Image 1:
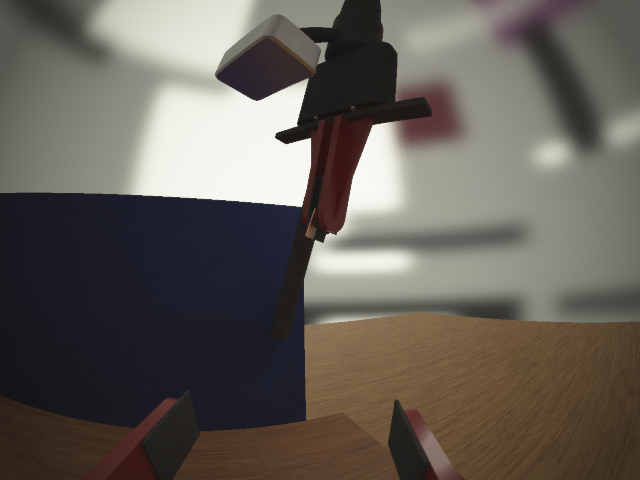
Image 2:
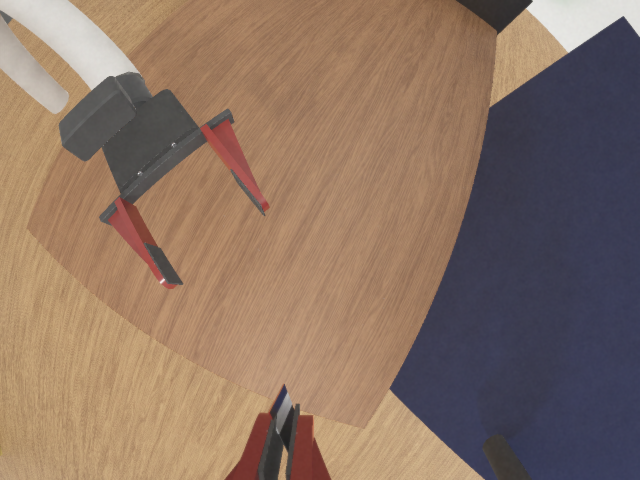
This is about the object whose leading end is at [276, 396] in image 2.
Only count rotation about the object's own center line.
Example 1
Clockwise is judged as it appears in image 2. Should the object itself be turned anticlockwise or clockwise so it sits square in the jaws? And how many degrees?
anticlockwise, 9.0 deg
